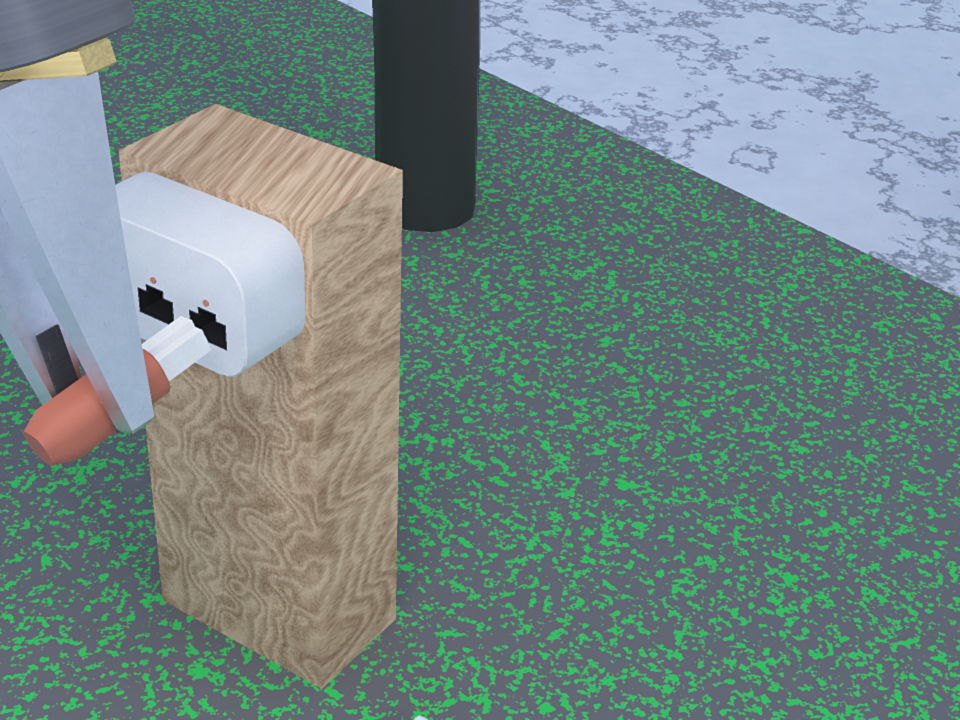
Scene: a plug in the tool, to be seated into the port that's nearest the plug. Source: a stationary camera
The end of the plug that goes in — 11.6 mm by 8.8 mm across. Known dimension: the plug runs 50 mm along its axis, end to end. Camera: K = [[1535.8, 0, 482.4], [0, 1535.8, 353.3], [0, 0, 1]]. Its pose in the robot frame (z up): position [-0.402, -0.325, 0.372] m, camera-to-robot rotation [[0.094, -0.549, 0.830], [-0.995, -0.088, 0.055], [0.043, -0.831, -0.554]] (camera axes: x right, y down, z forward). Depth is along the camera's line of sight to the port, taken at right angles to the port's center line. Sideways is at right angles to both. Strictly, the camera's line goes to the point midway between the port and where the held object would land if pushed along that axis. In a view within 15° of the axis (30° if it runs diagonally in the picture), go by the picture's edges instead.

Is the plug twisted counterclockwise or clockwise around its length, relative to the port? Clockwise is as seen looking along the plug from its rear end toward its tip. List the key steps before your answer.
Across its tip, its midline runs from (188, 320) to (201, 347)
Matched to the port, that would run from (190, 322) to (199, 346)
So it's rolled about 14° counterclockwise
Answer: counterclockwise
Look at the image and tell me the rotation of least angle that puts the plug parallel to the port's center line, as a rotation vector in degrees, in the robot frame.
[7, 13, 10]
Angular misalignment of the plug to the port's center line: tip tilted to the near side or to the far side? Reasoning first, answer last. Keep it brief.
If it were straight, the plug would be seen about 53° from end-on
It's seen about 71° from end-on
Its rear end leans 71 - 53 = 18° to the far side, so its tip points to the near side
Answer: near side
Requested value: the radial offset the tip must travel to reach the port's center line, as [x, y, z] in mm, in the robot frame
[1.3, 2.4, -3.7]
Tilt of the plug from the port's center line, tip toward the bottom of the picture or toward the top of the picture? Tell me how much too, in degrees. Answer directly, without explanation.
up, 4°
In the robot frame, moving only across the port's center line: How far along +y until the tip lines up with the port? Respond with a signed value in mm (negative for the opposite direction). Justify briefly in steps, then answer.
Move toward the bottom of the picture ≈ 0.9 mm, along [-0.32, -0.59, -0.74]
Move to the far side ≈ 4.5 mm, along [0.35, 0.65, -0.68]
y: 0.9 × -0.59 + 4.5 × 0.65 = 2.4 mm
Answer: 2.4
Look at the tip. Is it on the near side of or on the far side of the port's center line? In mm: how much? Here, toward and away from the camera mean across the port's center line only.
near side, 4.5 mm
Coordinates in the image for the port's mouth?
(208, 330)
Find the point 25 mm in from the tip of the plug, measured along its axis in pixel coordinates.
(119, 389)
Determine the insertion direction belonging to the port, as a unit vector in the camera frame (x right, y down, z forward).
[0.56, -0.44, 0.70]
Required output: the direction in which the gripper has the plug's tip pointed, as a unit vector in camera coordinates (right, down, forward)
[0.69, -0.57, 0.46]
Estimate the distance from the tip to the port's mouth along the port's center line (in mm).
7.7 mm
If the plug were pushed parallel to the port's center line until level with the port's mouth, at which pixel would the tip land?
(215, 321)
